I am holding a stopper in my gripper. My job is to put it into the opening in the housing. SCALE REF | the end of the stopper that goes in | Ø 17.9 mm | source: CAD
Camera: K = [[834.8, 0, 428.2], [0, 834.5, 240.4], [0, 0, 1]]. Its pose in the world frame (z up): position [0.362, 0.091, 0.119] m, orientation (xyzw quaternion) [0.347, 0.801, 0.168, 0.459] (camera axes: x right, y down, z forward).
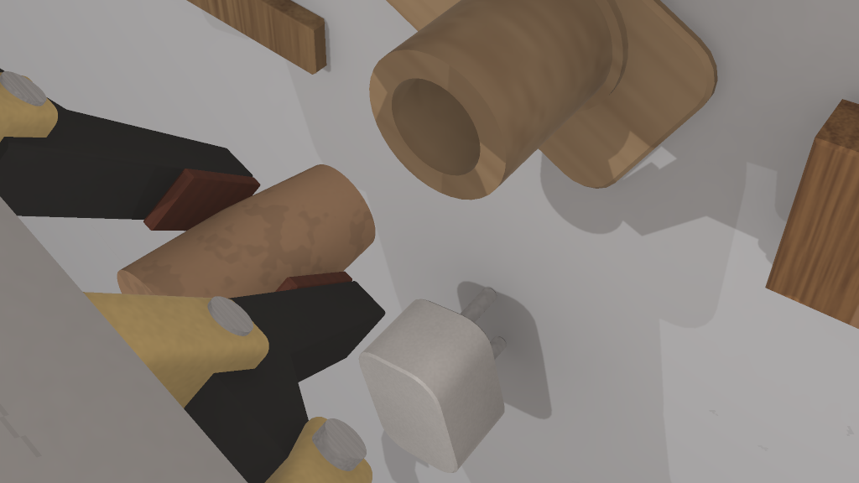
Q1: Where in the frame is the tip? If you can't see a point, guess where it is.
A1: x=341, y=206
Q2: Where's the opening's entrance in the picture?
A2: x=434, y=128
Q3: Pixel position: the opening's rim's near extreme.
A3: x=462, y=105
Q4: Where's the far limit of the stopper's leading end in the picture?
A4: x=326, y=219
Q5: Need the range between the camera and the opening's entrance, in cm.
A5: 13.6 cm
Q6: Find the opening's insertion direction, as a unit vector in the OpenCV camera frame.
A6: [0.62, -0.59, 0.52]
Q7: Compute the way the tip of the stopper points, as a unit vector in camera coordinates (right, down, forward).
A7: [0.68, -0.53, 0.50]
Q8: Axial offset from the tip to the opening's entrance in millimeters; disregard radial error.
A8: 22.3 mm
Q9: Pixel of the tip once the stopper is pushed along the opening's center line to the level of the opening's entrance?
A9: x=434, y=128
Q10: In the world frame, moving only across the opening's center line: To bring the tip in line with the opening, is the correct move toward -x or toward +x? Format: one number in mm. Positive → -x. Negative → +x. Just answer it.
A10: 0.1
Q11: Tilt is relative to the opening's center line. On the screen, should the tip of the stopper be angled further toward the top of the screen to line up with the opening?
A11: Yes
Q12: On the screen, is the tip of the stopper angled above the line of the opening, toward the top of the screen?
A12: No
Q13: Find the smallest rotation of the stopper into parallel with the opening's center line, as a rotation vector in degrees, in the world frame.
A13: [-5, -1, 0]
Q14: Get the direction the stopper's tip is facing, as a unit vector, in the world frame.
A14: [-0.02, 0.09, -1.00]
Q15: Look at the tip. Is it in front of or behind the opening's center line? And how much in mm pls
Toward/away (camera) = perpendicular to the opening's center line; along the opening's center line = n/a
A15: behind, 0.1 mm
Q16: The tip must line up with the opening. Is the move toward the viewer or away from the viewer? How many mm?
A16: toward, 0.1 mm
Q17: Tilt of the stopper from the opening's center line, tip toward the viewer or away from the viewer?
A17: toward
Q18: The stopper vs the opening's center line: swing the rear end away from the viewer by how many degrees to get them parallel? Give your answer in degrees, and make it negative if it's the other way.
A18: -2
